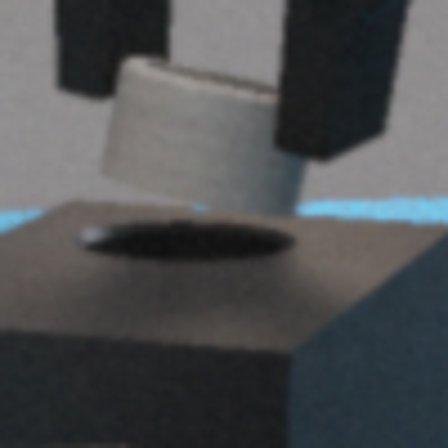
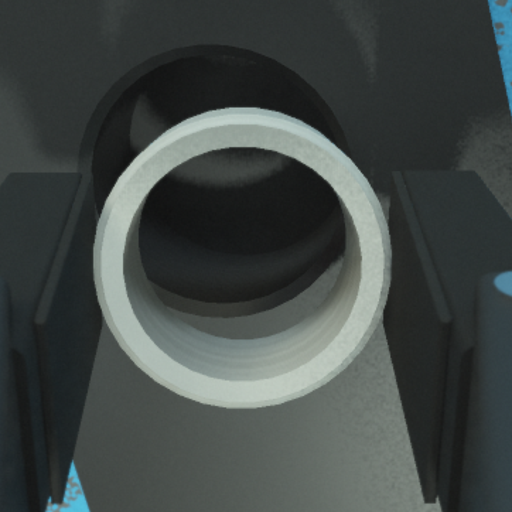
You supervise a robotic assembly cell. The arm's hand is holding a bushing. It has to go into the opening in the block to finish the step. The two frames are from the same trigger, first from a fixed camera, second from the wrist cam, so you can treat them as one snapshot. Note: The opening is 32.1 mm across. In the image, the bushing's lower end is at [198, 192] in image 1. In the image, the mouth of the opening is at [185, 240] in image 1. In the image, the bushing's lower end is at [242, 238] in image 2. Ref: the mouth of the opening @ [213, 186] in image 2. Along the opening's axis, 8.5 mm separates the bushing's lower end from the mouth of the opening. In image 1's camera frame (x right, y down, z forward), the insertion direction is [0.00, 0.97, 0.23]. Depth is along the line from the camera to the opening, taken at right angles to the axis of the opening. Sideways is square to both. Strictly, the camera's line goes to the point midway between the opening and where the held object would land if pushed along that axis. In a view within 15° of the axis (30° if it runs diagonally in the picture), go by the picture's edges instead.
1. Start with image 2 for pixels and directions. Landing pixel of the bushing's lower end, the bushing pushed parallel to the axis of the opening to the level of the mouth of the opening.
[252, 218]
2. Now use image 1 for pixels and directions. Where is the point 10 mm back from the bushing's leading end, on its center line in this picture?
[212, 128]
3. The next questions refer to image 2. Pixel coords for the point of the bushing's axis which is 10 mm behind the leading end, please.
[242, 253]
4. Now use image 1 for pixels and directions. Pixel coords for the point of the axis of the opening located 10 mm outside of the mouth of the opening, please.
[185, 176]
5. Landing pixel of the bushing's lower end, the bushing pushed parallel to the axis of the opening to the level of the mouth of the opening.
[197, 247]
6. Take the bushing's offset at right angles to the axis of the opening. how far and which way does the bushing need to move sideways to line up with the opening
1.9 mm left
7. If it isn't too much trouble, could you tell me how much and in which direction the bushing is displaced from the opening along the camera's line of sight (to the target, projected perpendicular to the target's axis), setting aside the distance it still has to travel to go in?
5.9 mm toward the camera
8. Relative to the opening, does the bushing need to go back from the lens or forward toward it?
Back from the lens, 5.9 mm.
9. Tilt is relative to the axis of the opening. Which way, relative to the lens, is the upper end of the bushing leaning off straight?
Away from the lens
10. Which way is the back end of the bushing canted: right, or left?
It's canted right.
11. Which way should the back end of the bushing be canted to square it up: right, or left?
It should be canted left.
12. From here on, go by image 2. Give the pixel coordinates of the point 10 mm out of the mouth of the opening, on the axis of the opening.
[198, 208]
